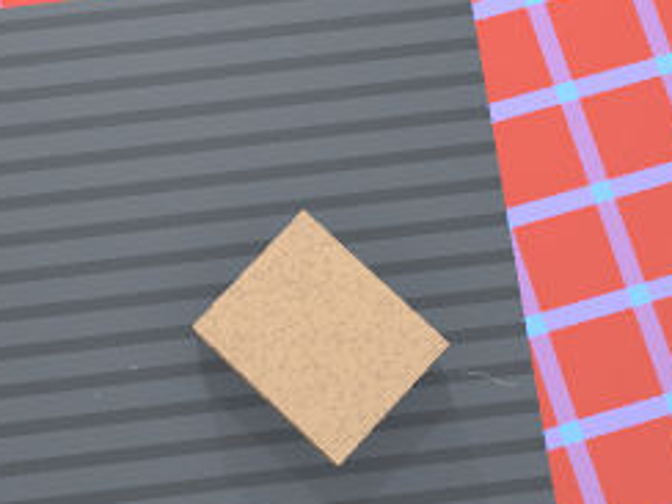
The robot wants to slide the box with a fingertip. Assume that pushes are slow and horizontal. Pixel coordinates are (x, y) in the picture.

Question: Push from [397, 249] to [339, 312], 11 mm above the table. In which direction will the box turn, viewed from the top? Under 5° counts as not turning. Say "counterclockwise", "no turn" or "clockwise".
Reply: no turn
